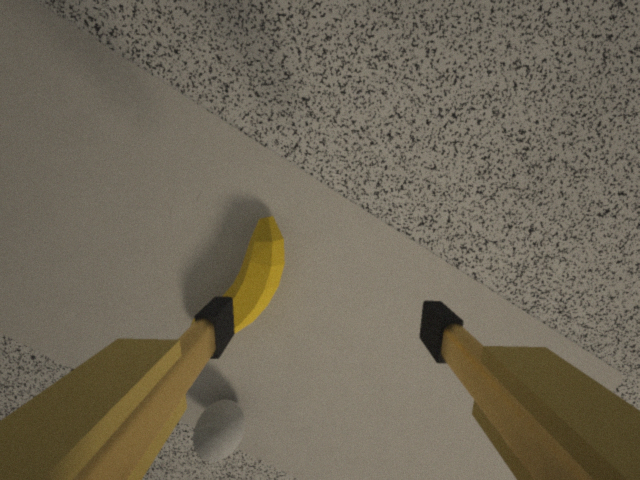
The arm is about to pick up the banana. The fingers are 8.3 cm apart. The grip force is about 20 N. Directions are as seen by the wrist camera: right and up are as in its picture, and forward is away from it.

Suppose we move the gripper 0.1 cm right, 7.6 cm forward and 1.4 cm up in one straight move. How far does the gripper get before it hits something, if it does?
About 5.3 cm
